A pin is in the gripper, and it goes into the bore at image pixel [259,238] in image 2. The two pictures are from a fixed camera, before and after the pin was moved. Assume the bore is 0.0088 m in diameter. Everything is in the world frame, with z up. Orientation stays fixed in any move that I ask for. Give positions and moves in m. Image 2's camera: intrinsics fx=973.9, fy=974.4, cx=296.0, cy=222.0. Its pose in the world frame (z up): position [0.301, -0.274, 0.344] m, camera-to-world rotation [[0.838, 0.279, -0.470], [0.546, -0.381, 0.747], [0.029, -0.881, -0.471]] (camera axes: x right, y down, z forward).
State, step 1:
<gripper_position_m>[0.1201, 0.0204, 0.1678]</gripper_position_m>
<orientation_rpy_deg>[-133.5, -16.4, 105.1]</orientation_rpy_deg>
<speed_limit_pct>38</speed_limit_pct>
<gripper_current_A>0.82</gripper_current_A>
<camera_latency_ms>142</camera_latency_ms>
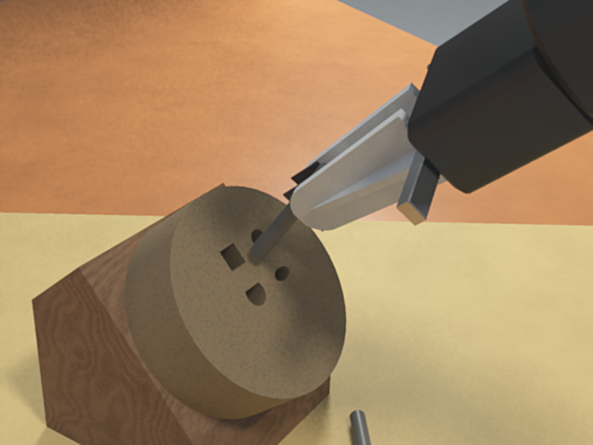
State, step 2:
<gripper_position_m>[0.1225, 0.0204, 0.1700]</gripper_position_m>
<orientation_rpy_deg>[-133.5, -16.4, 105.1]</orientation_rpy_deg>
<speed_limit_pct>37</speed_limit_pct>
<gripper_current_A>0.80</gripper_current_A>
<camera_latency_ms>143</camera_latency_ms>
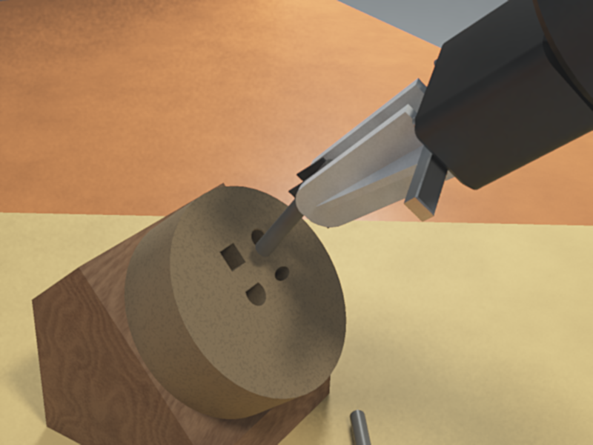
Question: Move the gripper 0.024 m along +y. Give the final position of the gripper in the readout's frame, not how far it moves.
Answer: [0.1225, 0.0444, 0.1700]

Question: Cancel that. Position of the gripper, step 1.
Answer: [0.1201, 0.0204, 0.1678]
